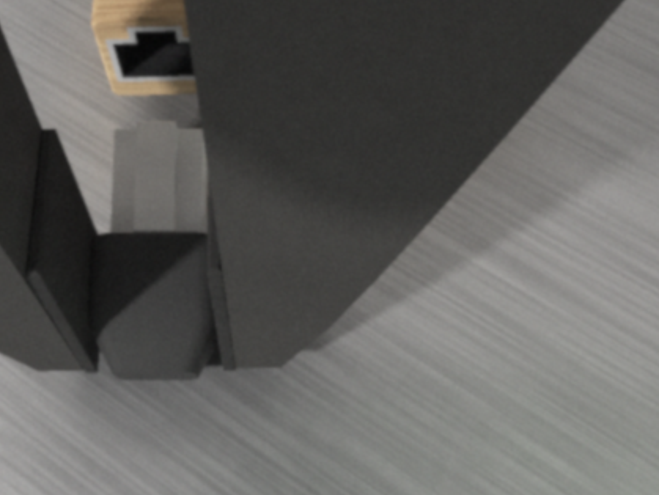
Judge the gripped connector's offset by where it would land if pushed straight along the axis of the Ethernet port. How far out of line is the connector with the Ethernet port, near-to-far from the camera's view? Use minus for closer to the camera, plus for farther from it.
+1.1 mm
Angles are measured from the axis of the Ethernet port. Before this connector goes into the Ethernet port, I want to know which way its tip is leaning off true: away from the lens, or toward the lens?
Toward the lens
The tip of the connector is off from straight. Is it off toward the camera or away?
toward
